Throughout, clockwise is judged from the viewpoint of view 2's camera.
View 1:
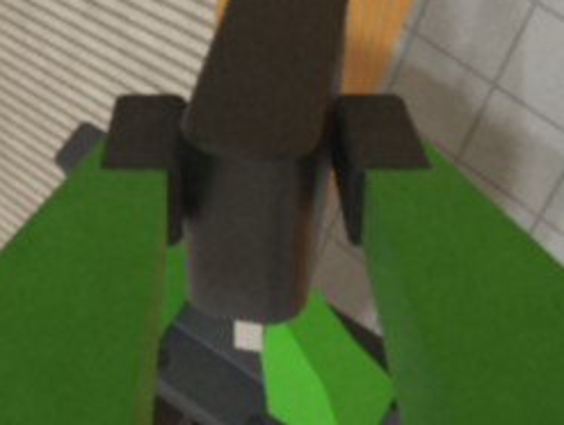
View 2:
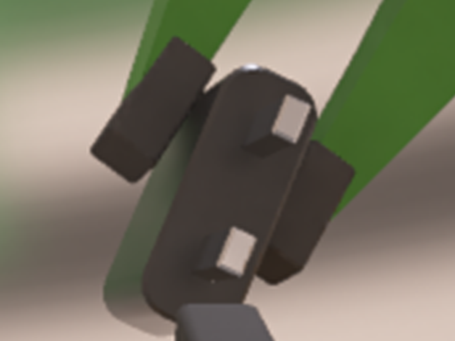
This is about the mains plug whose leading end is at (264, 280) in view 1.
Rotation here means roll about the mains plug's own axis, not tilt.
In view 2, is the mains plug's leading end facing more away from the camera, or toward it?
Toward
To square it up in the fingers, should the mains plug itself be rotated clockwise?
Yes
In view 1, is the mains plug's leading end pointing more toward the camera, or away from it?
Away
